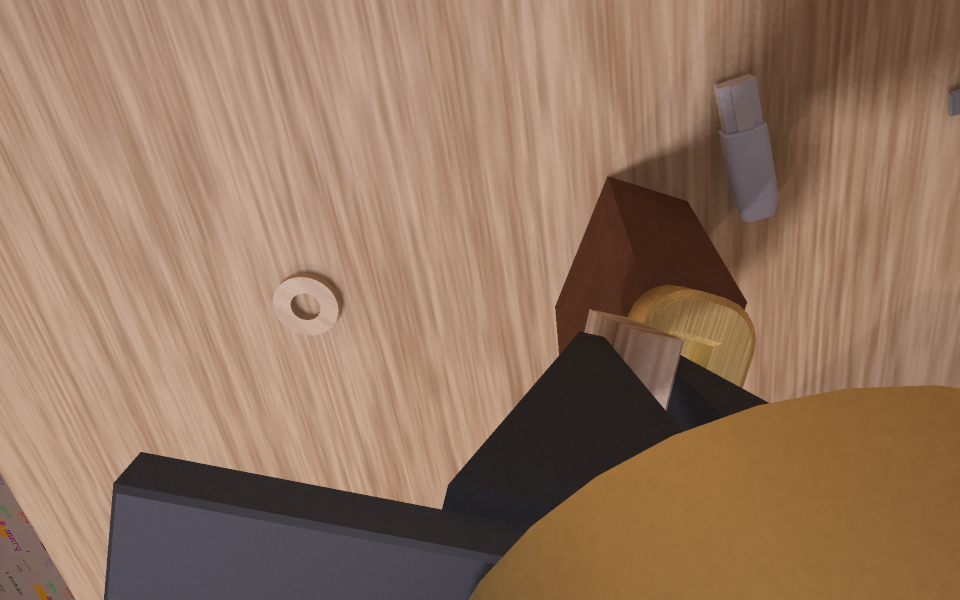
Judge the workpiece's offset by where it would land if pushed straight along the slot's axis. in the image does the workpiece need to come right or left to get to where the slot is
right
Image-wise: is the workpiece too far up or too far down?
Too far up
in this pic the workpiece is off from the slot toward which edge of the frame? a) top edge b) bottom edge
a
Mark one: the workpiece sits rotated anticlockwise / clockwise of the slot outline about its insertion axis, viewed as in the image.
anticlockwise
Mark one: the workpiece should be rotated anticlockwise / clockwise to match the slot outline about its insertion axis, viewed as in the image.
clockwise
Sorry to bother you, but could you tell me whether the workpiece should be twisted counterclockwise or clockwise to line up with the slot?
Clockwise
